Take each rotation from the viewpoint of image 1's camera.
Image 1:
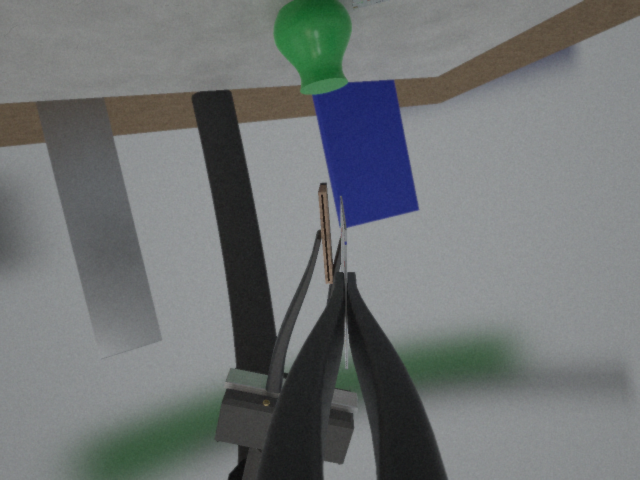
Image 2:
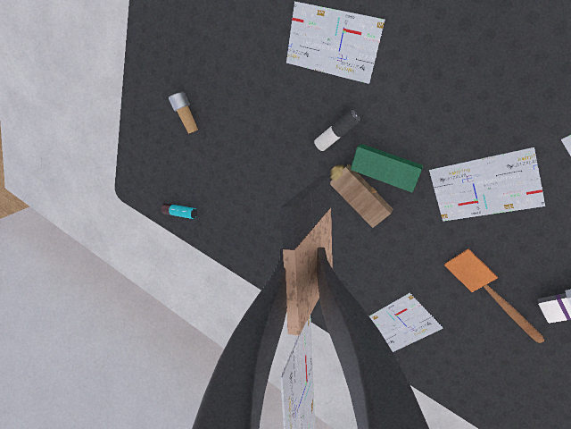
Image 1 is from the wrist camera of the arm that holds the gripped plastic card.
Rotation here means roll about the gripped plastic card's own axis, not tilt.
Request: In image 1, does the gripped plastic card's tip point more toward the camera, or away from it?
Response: away

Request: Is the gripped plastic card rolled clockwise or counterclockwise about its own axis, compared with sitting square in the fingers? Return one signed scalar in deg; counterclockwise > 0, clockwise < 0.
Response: 0
